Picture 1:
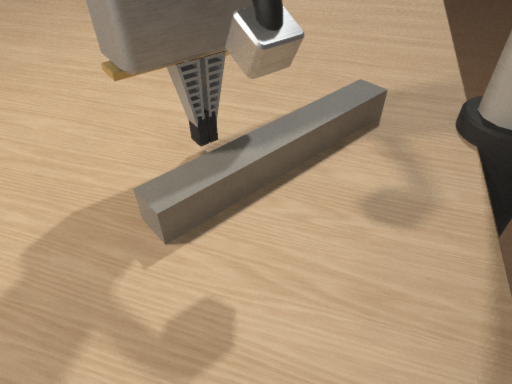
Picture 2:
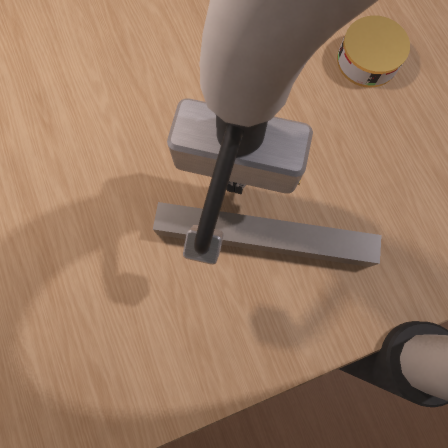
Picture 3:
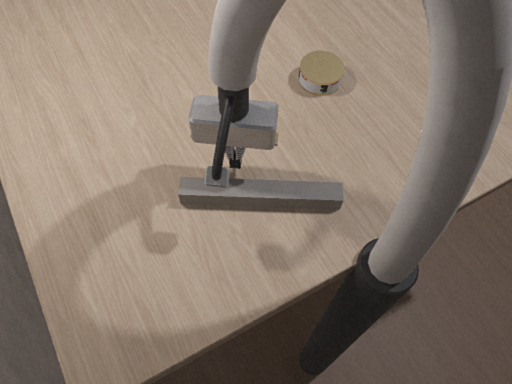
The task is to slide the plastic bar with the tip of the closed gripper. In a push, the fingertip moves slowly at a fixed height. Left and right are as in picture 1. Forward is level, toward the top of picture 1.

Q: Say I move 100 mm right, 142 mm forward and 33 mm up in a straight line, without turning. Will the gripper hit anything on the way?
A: No
